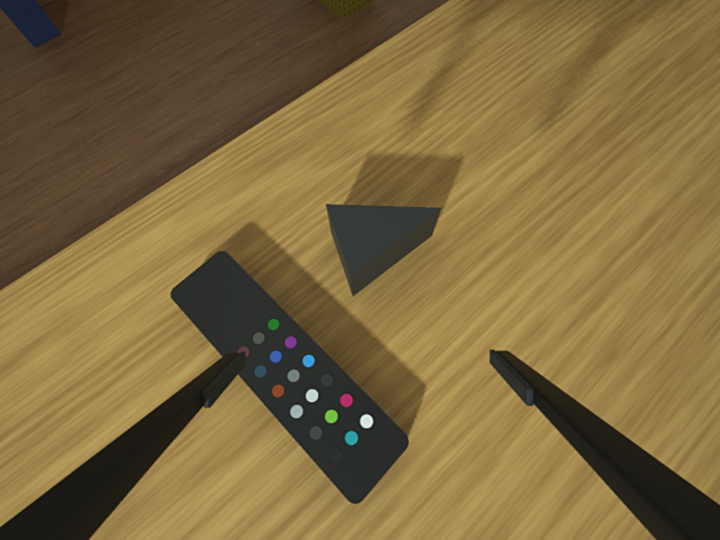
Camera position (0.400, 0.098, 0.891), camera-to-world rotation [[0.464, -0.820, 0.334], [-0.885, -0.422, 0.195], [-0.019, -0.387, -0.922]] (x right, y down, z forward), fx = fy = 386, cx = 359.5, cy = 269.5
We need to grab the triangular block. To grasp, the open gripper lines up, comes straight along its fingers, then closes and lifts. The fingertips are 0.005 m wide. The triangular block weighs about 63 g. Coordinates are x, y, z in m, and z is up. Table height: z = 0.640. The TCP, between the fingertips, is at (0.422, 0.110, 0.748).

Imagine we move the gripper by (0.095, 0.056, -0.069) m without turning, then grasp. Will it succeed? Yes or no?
No

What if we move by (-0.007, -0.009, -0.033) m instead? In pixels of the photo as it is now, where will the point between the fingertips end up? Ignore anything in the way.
(377, 393)

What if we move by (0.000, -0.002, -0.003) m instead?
(372, 361)

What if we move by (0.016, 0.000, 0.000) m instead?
(386, 319)

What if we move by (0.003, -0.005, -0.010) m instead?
(381, 361)

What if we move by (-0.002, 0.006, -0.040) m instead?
(353, 369)

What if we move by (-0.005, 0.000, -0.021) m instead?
(361, 376)

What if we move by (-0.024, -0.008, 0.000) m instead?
(356, 430)

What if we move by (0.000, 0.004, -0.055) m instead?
(360, 373)
